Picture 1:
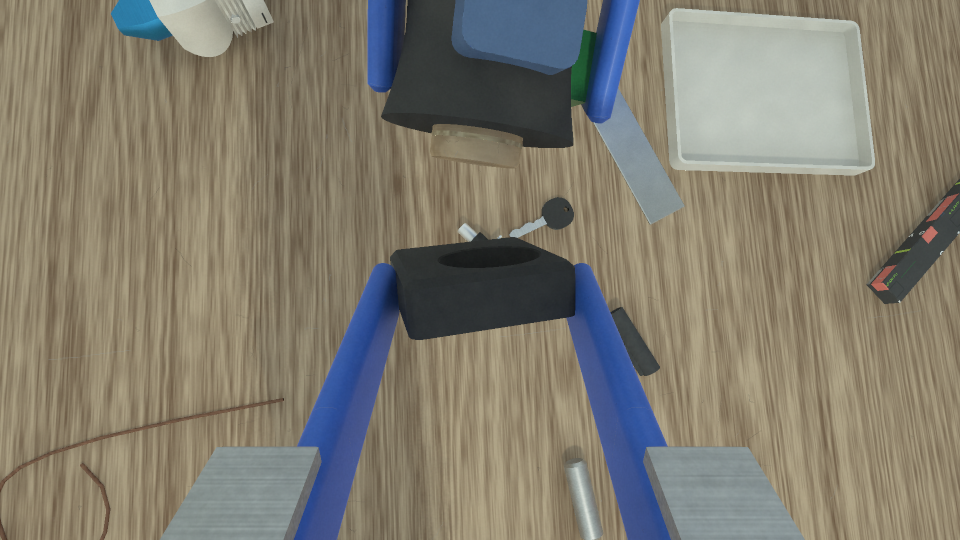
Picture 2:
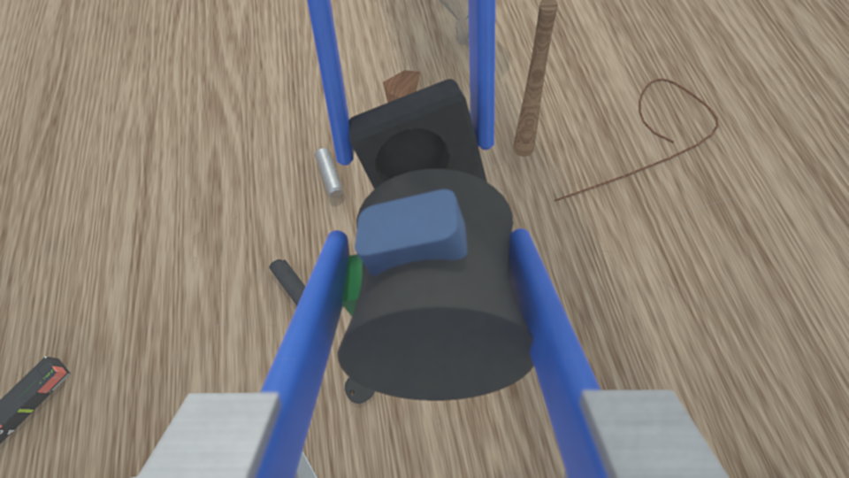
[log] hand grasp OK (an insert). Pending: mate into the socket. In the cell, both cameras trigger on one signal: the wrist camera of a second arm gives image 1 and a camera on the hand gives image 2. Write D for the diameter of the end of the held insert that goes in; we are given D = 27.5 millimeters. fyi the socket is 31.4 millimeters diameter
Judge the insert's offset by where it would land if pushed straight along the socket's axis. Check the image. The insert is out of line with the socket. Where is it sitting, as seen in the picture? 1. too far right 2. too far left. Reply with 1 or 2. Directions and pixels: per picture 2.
1
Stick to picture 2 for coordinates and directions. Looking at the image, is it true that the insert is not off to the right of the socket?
No
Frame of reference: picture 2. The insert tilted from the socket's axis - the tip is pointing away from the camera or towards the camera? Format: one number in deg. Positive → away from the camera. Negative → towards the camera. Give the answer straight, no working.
-1.2
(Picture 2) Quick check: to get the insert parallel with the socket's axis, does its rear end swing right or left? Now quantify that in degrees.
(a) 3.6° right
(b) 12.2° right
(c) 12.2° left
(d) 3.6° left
b
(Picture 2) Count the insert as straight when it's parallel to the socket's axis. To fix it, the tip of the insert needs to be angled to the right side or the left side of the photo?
It needs to be angled to the left side.
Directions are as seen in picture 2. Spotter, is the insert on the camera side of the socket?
No
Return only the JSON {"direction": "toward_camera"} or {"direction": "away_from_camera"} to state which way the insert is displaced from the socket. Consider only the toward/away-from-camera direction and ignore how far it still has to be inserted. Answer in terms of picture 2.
{"direction": "away_from_camera"}
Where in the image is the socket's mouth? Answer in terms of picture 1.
[489, 256]
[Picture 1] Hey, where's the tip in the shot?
[474, 162]
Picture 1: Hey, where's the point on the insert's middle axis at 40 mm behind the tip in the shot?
[492, 23]
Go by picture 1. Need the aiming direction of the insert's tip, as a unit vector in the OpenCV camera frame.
[-0.14, 0.98, 0.17]
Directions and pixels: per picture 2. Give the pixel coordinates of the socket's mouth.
[412, 162]
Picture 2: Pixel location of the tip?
[434, 213]
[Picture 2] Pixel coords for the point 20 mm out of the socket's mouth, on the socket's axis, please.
[422, 191]
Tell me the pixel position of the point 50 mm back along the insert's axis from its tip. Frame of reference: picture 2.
[436, 327]
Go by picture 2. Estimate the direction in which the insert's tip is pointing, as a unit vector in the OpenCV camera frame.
[0.00, -0.75, 0.66]
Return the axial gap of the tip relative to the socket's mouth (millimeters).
28 mm
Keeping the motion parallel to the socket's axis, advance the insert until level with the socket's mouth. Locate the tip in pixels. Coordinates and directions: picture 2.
[420, 171]
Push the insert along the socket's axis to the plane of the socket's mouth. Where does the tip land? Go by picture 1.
[480, 253]
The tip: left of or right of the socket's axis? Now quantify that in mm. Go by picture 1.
left, 3 mm
